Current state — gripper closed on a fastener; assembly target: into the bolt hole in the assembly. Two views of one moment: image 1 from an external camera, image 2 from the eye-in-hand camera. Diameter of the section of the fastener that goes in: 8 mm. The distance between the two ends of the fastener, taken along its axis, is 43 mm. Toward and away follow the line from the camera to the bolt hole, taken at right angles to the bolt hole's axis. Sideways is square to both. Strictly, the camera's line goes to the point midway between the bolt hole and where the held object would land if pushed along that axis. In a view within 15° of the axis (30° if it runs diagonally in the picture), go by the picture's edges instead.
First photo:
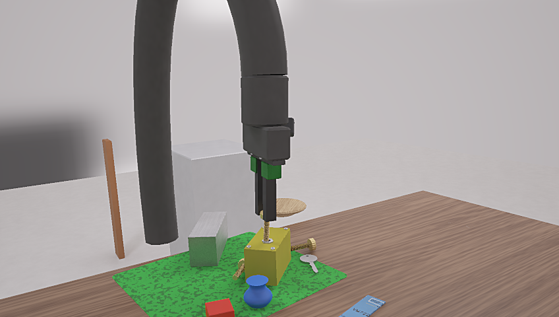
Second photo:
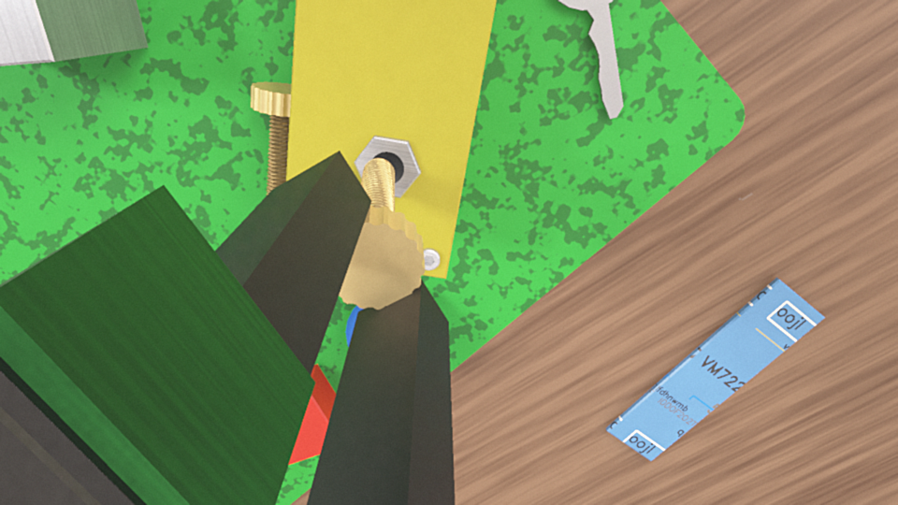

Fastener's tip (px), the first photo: [266, 240]
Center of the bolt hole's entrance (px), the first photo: [267, 240]
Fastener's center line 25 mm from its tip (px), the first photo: [266, 224]
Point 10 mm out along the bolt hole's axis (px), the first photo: [267, 233]
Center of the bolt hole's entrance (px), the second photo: [387, 168]
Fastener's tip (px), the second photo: [378, 172]
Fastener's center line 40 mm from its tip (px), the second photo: [373, 259]
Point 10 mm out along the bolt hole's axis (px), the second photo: [382, 179]
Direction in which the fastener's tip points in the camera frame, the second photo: [-0.06, -0.52, 0.85]
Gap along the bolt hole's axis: 0.8 mm
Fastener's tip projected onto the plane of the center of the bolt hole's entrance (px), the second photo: [379, 171]
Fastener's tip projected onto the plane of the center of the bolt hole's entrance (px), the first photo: [266, 240]
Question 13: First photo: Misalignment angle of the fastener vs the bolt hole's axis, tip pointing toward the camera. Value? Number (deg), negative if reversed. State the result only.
-9
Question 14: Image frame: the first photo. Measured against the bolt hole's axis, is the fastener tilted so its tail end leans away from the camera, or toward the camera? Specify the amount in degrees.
Toward, 9°
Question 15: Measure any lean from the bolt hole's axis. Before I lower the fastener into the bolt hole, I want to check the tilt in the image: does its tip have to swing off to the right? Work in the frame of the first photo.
Yes
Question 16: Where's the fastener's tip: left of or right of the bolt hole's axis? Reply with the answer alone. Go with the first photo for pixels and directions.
Left
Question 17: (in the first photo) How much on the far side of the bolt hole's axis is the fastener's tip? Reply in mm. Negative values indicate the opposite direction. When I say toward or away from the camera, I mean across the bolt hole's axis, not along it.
-0.5
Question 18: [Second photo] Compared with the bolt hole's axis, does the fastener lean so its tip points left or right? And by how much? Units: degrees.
Left, 8°
